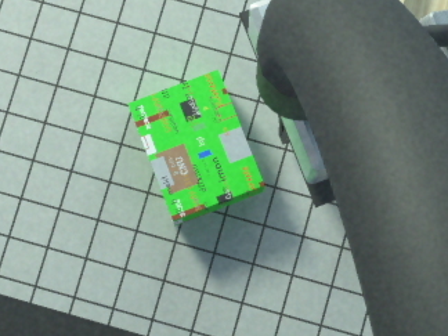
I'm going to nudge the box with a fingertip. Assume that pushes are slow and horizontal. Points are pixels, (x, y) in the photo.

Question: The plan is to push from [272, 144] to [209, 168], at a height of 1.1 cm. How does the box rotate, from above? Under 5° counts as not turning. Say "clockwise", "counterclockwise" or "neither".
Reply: clockwise
